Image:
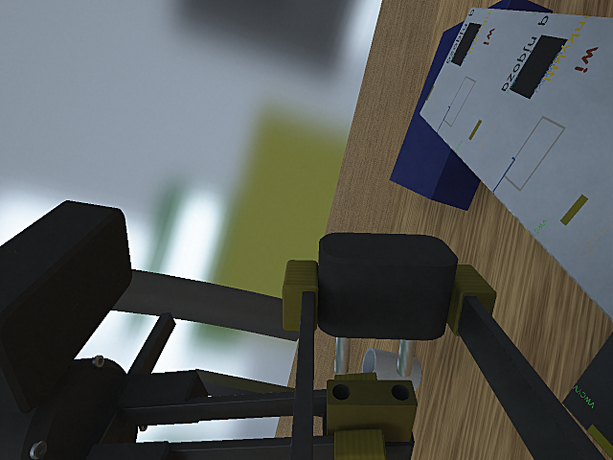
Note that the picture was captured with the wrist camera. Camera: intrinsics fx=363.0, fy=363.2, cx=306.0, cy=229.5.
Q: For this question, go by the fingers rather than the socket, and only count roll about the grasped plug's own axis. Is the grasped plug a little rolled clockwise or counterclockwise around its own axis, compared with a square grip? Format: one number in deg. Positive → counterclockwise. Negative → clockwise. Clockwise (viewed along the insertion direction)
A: 0

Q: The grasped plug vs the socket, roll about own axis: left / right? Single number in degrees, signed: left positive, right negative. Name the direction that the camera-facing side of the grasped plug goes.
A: 0

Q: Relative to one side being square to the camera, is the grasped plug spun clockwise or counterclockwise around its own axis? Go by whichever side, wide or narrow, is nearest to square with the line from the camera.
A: Counterclockwise

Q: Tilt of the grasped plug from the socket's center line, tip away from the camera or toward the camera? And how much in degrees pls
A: Toward, 10°

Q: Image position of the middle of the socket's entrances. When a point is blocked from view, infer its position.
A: [370, 392]

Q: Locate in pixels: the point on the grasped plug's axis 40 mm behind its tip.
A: [384, 253]

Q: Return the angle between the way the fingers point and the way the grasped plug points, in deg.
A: 90°

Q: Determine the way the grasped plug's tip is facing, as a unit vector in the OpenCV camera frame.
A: [-0.02, 0.94, 0.35]

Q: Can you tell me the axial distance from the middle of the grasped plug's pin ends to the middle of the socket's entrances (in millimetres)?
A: 10 mm

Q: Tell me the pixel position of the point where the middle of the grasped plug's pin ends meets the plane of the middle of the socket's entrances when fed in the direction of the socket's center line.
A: [370, 392]

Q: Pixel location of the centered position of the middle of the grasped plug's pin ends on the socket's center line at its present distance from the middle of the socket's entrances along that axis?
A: [372, 371]

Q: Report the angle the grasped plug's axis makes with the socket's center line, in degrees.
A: 10°
